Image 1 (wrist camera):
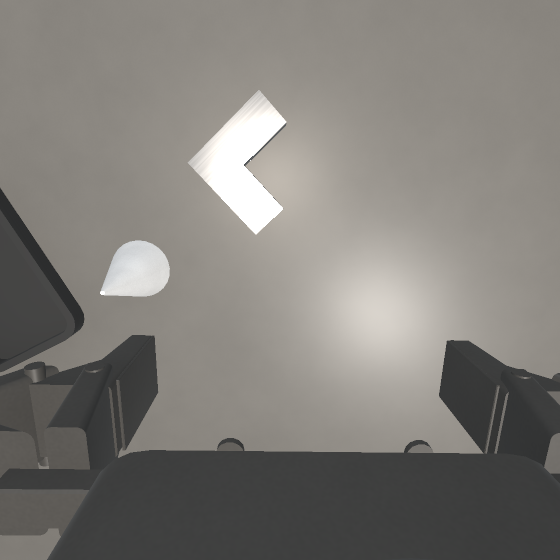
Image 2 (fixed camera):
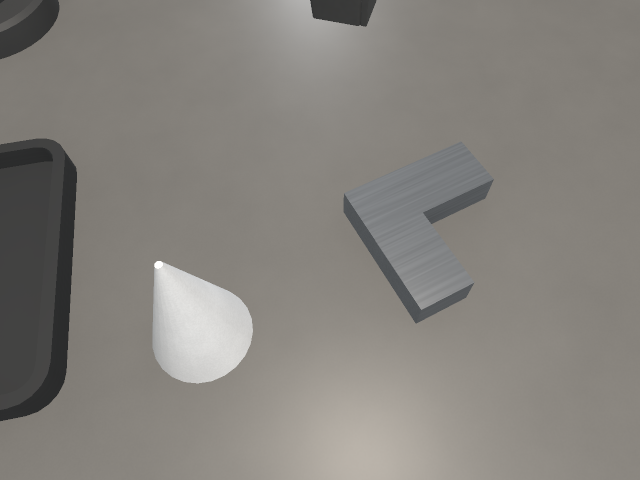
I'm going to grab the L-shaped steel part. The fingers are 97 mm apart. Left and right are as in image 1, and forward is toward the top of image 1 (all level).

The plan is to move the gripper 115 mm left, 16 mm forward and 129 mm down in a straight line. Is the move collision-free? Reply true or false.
true
